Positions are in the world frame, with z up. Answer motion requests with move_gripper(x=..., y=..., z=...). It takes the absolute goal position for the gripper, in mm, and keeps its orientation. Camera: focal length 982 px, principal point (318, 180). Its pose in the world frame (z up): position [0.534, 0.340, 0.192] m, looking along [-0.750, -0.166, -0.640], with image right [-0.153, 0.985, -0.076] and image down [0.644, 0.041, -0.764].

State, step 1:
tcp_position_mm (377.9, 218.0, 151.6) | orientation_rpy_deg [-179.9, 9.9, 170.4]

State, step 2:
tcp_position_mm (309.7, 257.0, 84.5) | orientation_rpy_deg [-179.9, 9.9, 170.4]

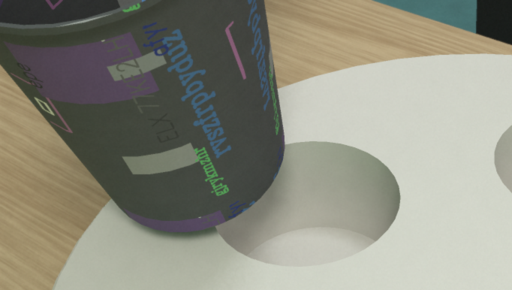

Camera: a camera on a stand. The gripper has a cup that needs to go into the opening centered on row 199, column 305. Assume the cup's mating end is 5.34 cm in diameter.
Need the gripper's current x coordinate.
309.7 mm
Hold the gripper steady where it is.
move_gripper(x=309.7, y=257.0, z=84.5)
